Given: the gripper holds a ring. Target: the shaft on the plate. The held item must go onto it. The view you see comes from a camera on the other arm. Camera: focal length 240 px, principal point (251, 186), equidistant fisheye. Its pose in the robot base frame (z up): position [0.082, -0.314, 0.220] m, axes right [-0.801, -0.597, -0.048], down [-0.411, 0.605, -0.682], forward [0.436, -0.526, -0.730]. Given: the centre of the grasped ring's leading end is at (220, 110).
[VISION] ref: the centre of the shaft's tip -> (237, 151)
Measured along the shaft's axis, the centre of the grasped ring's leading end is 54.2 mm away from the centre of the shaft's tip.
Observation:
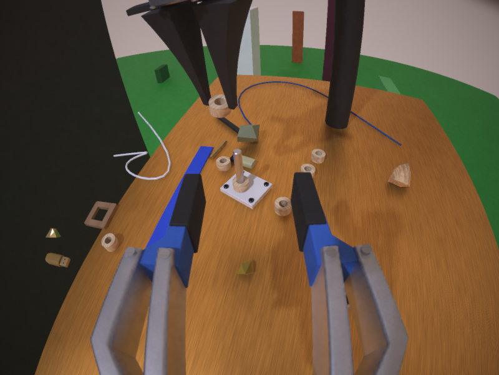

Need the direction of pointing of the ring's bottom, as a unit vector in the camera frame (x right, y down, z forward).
[-0.05, 0.47, 0.88]
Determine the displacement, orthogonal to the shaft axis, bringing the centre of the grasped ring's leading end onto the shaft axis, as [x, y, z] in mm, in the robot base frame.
[-3.0, -12.6, 0.0]
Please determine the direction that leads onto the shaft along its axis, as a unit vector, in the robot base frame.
[0.00, 0.00, -1.00]
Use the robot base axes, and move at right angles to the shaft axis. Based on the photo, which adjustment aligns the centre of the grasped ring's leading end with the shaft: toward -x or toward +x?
-x
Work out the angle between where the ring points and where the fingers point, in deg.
11 degrees
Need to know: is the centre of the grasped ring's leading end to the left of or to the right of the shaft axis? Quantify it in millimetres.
left, 11.0 mm
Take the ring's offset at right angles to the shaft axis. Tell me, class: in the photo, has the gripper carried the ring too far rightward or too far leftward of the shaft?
It has carried it too far leftward.
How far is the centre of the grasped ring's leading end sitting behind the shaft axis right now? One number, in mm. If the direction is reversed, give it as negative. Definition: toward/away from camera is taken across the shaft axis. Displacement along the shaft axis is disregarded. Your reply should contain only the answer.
-6.8
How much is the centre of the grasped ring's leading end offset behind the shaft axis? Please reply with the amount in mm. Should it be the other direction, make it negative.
-6.8
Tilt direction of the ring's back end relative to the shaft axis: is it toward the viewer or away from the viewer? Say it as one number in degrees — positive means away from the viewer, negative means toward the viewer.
-16
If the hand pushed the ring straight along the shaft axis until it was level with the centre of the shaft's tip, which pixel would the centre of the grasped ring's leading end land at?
(227, 156)
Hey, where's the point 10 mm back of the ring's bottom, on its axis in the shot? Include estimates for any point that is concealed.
(219, 102)
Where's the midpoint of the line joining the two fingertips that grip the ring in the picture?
(220, 105)
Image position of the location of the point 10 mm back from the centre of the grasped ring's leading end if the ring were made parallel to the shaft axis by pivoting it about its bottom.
(219, 100)
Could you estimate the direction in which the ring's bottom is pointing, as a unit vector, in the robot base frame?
[0.23, -0.15, -0.96]
